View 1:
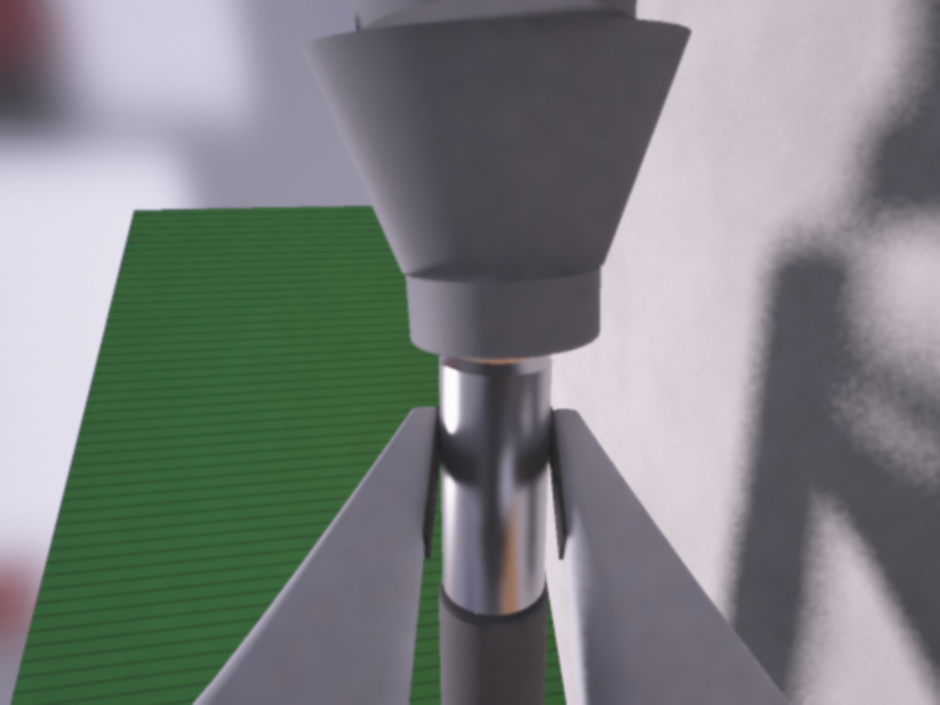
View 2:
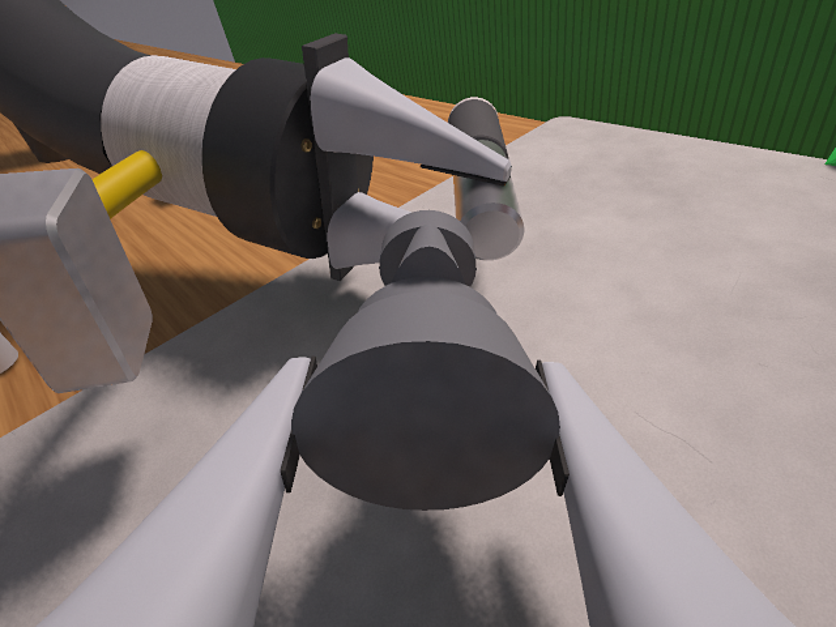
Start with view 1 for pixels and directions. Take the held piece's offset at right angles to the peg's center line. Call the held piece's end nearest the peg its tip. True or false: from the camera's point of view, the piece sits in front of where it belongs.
True
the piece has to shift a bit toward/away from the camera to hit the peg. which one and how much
away, 22.2 mm
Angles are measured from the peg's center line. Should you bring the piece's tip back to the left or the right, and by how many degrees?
The left, 3°
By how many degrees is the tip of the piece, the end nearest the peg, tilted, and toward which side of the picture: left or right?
3° to the right
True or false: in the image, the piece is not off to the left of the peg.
True
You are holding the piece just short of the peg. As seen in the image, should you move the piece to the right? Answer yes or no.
No
